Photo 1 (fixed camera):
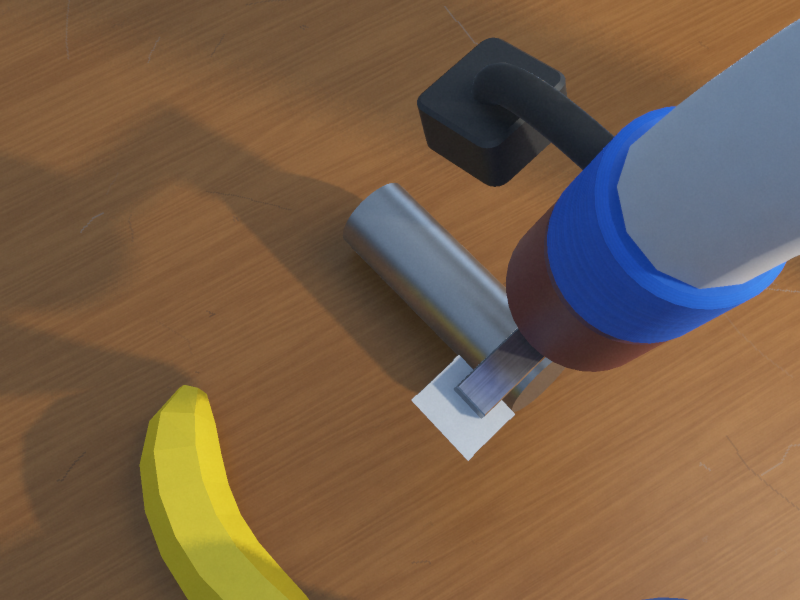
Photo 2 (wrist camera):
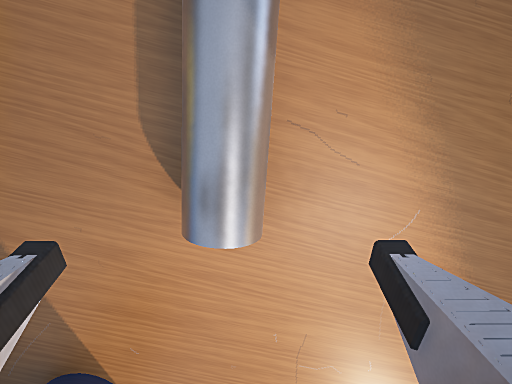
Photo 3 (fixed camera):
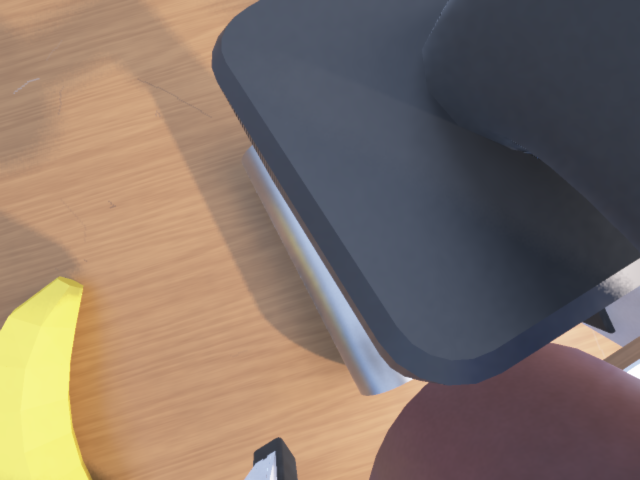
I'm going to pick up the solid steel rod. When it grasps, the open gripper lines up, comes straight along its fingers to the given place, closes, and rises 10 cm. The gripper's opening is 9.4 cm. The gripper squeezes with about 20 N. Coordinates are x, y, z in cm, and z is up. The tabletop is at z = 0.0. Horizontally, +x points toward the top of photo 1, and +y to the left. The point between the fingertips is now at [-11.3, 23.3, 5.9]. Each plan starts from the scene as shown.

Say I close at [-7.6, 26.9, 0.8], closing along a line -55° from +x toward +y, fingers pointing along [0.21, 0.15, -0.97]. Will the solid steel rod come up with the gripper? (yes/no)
yes

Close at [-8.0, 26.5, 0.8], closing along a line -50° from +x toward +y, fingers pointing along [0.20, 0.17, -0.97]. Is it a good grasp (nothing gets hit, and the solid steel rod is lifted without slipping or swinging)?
Yes.

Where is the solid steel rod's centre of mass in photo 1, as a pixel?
[454, 294]

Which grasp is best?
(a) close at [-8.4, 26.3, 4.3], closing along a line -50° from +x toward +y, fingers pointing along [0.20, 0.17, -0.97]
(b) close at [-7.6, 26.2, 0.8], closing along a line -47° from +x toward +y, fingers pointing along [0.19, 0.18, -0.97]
(b)

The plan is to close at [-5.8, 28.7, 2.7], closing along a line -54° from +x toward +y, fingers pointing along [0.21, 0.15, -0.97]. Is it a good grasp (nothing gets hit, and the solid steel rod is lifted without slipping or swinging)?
No

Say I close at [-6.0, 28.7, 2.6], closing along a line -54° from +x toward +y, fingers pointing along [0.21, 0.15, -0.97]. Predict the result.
It slips out of the fingers as they lift.

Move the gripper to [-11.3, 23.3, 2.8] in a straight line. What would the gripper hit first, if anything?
Nothing

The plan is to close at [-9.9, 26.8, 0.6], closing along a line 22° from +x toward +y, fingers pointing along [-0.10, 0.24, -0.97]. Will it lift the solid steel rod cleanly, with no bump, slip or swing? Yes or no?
No

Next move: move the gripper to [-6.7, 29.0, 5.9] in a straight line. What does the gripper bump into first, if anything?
Nothing

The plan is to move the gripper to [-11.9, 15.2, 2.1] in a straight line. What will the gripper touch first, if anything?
Nothing
